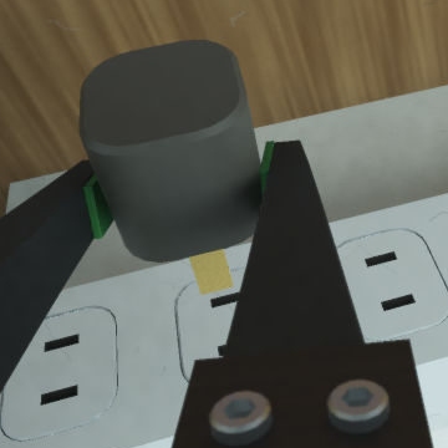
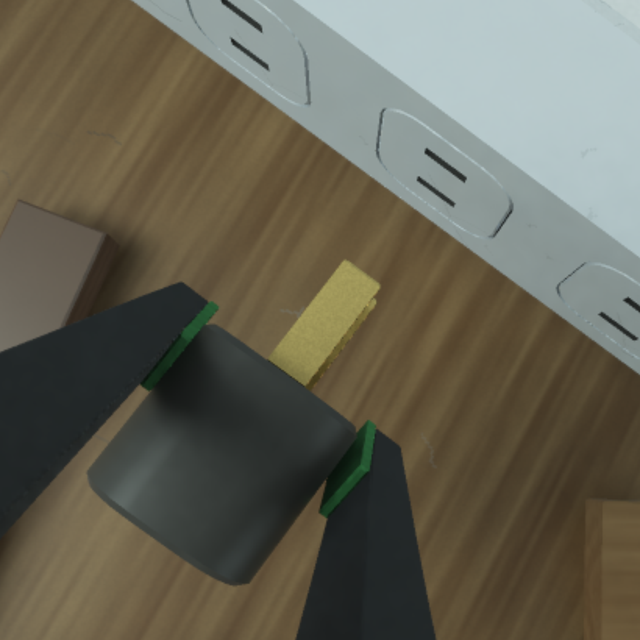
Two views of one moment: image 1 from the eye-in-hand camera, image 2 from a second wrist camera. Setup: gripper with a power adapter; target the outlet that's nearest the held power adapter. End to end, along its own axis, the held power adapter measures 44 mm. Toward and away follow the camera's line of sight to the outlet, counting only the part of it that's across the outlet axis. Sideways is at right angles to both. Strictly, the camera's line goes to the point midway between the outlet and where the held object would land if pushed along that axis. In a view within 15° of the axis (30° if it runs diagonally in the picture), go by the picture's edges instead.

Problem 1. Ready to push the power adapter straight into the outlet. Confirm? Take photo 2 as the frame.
Yes. It's lined up and straight, so push it straight in.
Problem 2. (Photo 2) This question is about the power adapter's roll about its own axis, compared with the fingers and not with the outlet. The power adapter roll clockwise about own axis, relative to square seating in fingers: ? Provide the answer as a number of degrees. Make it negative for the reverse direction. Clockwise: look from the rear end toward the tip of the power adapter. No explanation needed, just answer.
-11
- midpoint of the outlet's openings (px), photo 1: (231, 322)
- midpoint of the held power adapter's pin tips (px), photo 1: (213, 264)
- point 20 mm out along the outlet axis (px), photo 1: (213, 264)
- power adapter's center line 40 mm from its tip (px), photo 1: (166, 107)
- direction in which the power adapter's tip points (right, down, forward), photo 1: [0.07, 0.76, 0.65]
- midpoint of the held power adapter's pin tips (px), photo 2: (362, 281)
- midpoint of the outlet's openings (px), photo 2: (440, 179)
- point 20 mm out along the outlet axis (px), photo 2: (362, 282)
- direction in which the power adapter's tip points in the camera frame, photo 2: [0.58, -0.80, 0.19]
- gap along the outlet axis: 19.9 mm
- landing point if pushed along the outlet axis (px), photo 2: (440, 179)
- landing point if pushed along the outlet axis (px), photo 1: (231, 322)
